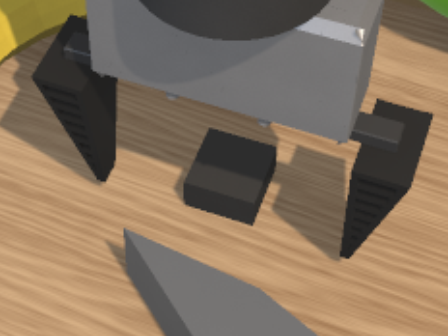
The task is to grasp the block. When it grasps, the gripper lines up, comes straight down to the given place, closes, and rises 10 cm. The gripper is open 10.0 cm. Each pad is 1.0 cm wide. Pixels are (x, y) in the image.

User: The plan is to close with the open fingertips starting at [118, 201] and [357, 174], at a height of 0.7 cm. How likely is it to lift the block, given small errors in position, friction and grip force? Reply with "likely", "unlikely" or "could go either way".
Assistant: likely
